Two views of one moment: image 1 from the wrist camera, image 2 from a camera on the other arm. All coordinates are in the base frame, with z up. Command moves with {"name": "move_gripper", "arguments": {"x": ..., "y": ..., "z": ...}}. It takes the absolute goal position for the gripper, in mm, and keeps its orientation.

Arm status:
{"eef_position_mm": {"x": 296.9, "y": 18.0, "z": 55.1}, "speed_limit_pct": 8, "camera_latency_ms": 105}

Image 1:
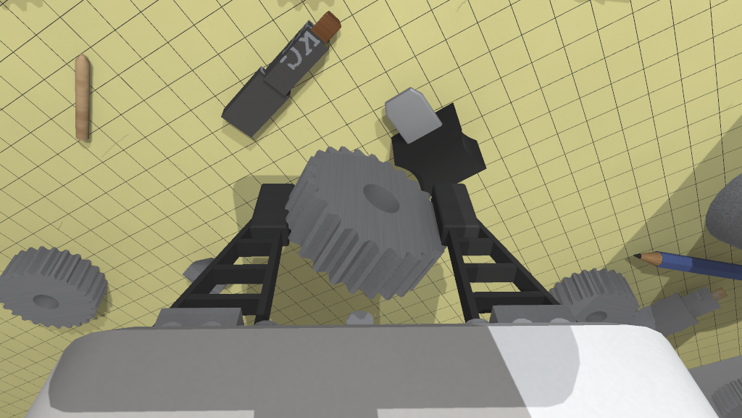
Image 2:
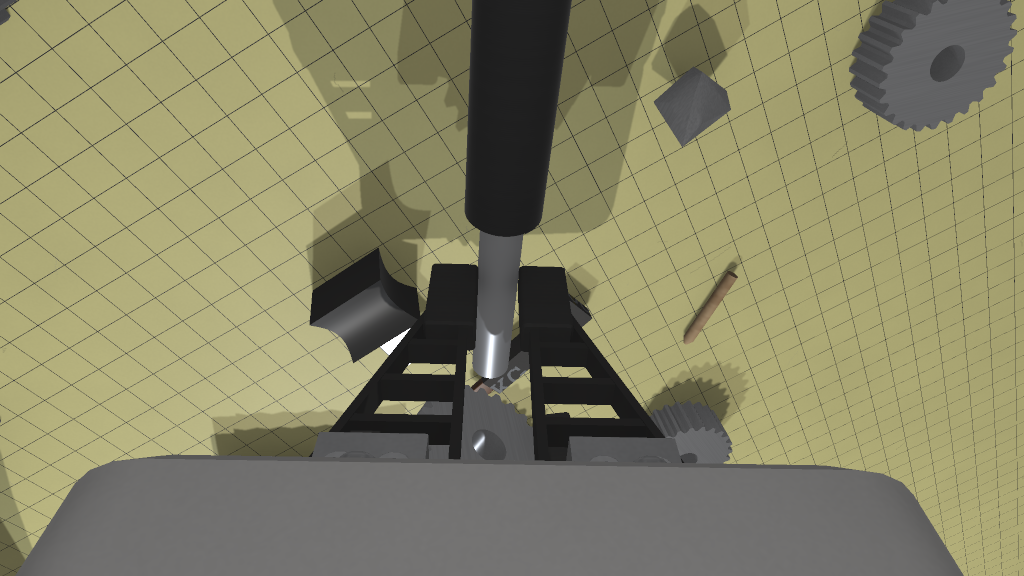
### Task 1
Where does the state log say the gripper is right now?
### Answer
{"x": 296.9, "y": 18.0, "z": 55.1}

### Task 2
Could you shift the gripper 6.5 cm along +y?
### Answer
{"name": "move_gripper", "arguments": {"x": 296.9, "y": 83.0, "z": 55.1}}
